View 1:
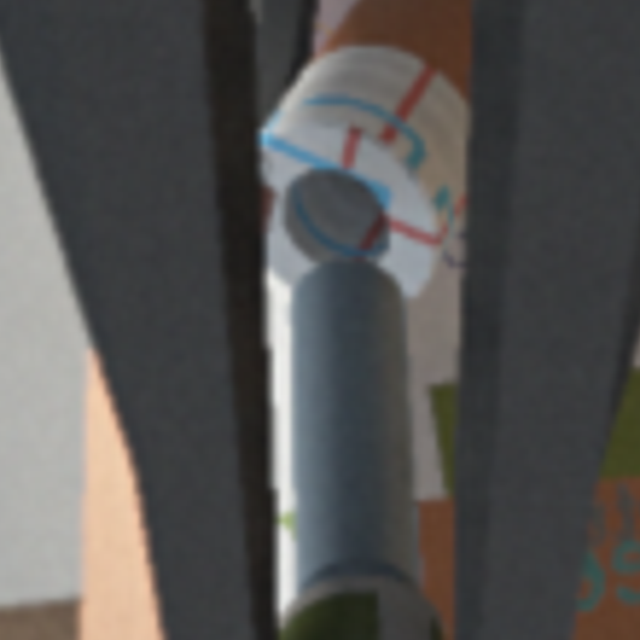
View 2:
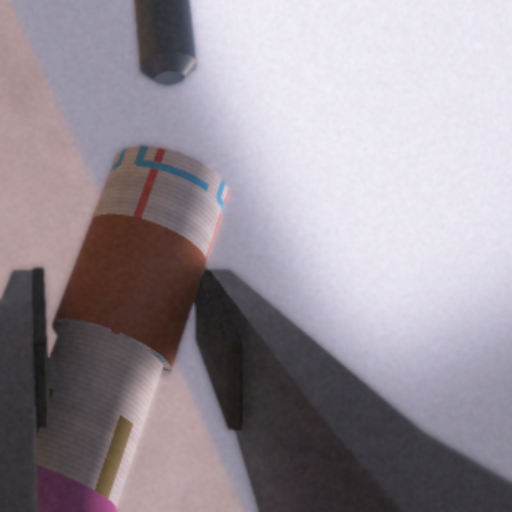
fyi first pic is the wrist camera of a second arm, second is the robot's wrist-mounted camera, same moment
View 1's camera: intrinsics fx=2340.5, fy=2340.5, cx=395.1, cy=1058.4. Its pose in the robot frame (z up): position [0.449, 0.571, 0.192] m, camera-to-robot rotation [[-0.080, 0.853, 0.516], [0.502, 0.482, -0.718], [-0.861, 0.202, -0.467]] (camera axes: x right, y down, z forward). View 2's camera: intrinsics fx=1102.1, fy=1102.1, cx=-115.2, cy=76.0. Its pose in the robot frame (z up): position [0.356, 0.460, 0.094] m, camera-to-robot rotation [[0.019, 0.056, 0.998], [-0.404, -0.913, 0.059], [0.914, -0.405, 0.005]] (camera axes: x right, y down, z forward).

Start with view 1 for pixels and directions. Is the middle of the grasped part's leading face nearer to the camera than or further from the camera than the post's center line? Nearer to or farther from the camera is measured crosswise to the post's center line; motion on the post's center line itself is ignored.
Further
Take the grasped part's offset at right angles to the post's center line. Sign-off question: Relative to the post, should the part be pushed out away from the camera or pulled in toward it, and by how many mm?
In toward the camera, 3.4 mm
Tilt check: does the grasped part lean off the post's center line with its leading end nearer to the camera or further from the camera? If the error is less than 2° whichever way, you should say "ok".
Nearer
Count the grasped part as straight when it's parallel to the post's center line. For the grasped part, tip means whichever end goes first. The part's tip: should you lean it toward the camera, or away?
away
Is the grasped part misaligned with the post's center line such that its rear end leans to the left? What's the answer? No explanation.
No
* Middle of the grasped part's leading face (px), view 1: (335, 222)
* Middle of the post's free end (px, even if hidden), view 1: (346, 288)
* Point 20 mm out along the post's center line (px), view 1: (338, 72)
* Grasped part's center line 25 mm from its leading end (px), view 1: (466, 16)
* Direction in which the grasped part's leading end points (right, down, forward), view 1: [-0.33, 0.75, -0.57]
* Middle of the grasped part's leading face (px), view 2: (171, 174)
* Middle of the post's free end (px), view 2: (169, 78)
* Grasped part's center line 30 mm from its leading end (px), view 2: (80, 431)
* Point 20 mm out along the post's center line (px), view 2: (185, 248)
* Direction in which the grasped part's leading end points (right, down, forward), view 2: [0.41, -0.82, 0.41]
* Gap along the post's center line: 10.2 mm
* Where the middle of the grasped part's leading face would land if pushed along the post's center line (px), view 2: (163, 93)
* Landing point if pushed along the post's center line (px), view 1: (339, 337)
